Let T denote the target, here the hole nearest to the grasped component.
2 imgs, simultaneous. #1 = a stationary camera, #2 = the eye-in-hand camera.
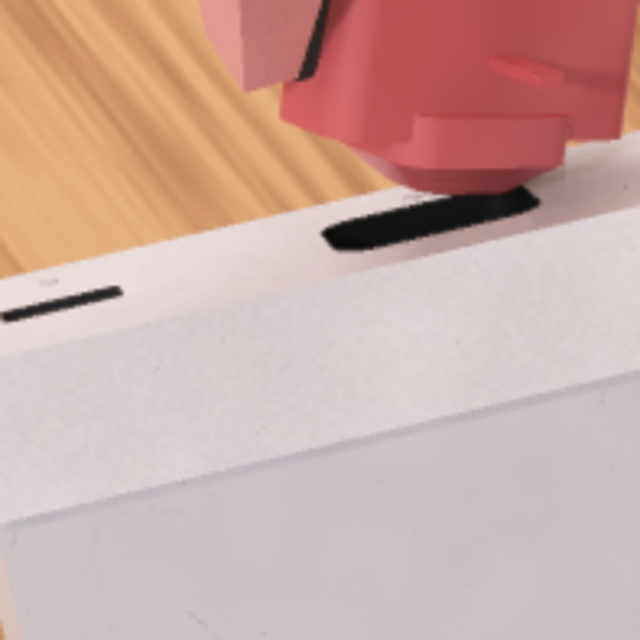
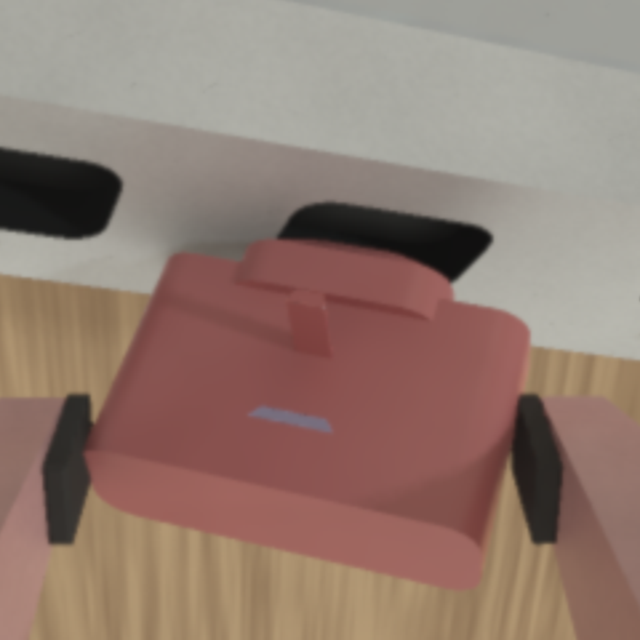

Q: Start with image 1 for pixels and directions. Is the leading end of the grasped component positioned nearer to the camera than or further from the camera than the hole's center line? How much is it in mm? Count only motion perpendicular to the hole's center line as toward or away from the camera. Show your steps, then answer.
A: Image 1: leading end at (445, 184), hole at (430, 218)
Image 2: leading end at (359, 271), hole at (378, 248)
Let g be the gap along the axis, d the offset away from image 1's camera, and s the offset to the right in image 1
s ≈ 2.4 mm
In image 1 it looks 3.3 mm out along the axis: 0.98 g + 0.22 d = 3.3
In image 2 it looks -2.2 mm across the axis (right is positive): -0.5 d - 0.87 s = -2.2
Solving: g = 3.3 mm, d = 0.2 mm
Final answer: further, 0.2 mm
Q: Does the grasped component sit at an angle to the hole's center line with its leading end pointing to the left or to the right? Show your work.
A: Leading end at (445, 184)
10 mm back along its center line: (456, 94)
If it were straight, that would be at (427, 95)
The difference has a component of 28.9 px to the right
At about 9.13 px/mm, that's 28.9 / 9.13 = 3.2 mm
Its tail end leans asin(3.2 / 10) = 19° that way, so its leading end points to the left
Final answer: left
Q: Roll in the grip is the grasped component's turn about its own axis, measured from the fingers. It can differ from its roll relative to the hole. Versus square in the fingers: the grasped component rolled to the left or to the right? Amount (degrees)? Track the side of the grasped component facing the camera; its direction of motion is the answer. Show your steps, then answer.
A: Across its leading end, its midline runs from (400, 184) to (489, 183)
Square in the fingers, that would run from (397, 183) to (492, 184)
So it's rolled about 6° to the right
Final answer: right, 6°
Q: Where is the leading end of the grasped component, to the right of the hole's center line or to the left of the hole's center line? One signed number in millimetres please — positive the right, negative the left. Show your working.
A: Leading end at (445, 184), hole at (430, 218)
Gap along the axis ≈ 3.3 mm
Pushed straight in, it lands at (451, 213)
Its miss has a component of 21.7 px to the right
Scale that way ≈ 9.06 px/mm
Offset = 21.7 / 9.06 = 2.4 mm
Final answer: 2.4
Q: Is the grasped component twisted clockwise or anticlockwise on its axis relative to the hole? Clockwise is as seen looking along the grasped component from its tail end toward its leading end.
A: anticlockwise
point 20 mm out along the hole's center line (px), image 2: (383, 416)
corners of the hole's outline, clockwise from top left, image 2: (302, 195), (507, 229), (444, 294), (256, 267)
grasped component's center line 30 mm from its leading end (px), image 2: (280, 511)
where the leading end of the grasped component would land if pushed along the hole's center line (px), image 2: (359, 245)
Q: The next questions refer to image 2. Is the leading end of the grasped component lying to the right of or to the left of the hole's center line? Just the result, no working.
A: left
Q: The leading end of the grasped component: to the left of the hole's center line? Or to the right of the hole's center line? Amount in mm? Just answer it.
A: left, 2.2 mm
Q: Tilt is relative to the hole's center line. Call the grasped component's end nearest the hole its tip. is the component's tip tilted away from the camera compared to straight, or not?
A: yes
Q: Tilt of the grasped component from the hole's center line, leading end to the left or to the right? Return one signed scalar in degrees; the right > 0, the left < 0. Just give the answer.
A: 16
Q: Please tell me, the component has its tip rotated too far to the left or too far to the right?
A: Too far to the right.
